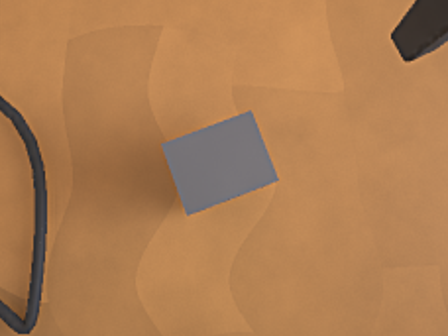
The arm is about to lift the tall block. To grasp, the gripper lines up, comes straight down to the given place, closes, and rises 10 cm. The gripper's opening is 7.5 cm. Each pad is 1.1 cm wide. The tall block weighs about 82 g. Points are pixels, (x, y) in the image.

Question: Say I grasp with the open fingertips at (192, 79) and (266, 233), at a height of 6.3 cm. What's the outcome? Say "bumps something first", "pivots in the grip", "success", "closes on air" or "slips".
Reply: success
